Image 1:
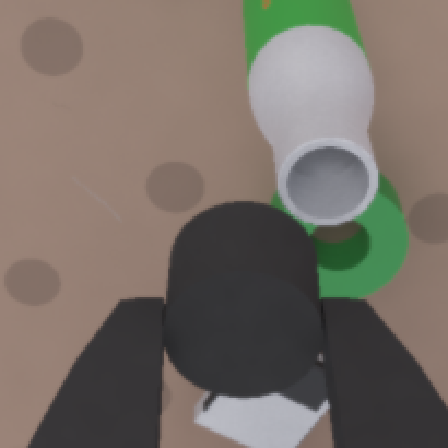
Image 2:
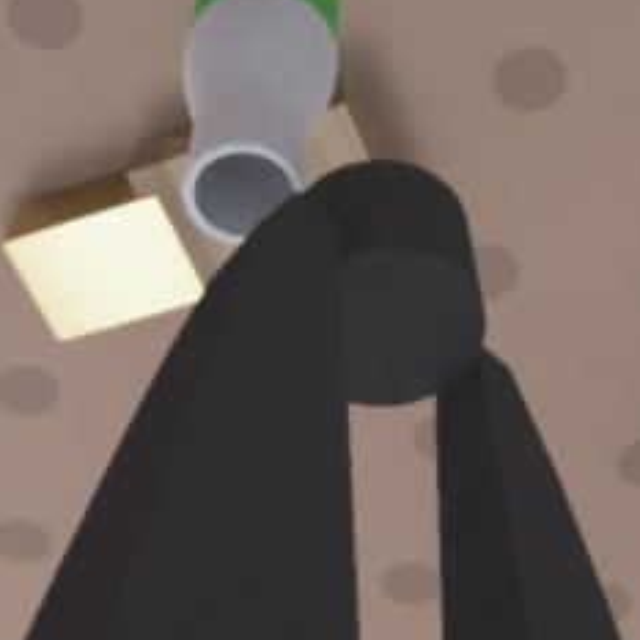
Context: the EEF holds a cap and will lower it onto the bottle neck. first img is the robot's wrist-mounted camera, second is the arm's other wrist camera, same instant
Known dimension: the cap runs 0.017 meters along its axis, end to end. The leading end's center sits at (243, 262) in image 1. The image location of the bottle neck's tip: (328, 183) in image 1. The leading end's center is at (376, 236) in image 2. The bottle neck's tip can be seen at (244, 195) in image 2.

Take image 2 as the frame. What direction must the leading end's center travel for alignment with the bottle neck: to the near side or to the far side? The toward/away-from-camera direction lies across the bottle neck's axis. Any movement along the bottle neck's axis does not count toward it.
Near side

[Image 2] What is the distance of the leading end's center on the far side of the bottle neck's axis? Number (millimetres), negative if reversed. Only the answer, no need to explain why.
+1

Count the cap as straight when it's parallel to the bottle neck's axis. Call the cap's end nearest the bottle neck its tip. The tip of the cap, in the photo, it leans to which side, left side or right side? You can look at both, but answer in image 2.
left

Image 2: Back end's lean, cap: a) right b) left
a

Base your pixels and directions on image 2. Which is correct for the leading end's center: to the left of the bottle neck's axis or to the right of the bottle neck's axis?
Right

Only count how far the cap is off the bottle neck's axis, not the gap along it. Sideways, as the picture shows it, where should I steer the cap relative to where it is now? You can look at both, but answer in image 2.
Further left

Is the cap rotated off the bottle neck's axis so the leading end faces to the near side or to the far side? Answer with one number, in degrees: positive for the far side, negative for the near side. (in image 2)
0
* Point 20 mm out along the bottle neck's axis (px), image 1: (342, 261)
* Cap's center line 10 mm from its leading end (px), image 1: (243, 305)
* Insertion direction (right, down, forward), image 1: [0.00, -0.49, 0.87]
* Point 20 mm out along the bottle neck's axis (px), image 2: (230, 303)
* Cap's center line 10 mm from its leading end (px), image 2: (381, 290)
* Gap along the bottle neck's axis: 6 mm
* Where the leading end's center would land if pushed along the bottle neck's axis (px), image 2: (376, 208)
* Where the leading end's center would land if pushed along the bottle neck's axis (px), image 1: (242, 241)

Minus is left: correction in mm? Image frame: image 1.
13 mm

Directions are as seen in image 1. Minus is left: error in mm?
-13 mm

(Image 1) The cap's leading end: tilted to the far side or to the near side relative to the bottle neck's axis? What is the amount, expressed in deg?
2° to the near side
